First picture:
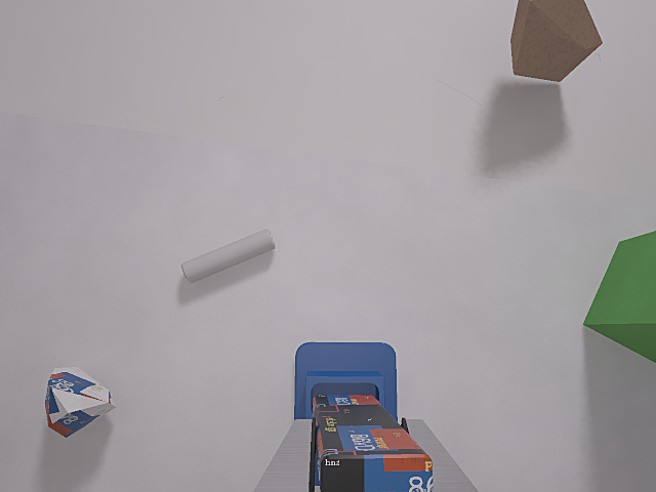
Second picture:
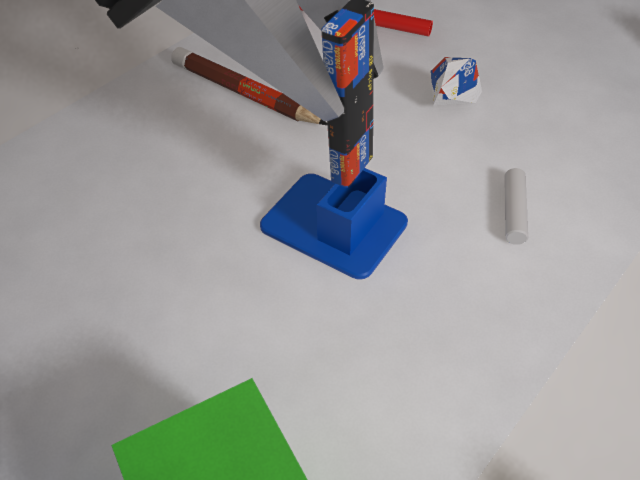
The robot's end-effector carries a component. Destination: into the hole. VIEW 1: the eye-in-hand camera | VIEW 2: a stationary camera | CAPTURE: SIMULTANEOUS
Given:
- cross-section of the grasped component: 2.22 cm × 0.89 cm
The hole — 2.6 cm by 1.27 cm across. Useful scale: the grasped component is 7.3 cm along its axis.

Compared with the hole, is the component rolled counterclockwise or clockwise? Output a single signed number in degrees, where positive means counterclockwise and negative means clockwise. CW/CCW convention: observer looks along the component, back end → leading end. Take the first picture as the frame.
0

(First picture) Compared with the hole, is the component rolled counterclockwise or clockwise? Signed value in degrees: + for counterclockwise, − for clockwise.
0

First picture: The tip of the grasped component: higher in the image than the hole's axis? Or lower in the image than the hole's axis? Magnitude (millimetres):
lower, 0.9 mm

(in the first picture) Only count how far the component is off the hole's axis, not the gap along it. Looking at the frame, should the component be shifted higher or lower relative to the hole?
Higher

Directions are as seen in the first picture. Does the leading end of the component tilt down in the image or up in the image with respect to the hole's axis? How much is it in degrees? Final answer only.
up, 1°

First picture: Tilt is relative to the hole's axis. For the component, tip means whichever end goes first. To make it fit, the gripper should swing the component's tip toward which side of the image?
Right

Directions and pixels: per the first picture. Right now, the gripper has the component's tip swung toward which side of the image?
Left
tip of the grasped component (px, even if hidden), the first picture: (343, 407)
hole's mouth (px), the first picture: (345, 400)
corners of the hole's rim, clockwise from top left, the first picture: (311, 382), (379, 382), (379, 417), (310, 417)
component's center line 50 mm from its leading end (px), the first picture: (362, 446)
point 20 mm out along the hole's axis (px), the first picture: (347, 409)
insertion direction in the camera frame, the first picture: [0.00, 0.18, 0.98]
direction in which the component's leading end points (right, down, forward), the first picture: [-0.06, 0.16, 0.99]
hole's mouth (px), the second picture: (352, 190)
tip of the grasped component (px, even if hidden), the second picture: (352, 168)
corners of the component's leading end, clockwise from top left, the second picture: (357, 150), (372, 156), (347, 188), (331, 181)
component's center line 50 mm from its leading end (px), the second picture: (349, 71)
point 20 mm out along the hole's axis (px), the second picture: (353, 155)
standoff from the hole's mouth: 11.5 mm
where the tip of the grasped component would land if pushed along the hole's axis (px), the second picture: (351, 188)
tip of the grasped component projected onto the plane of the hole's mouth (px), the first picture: (342, 402)
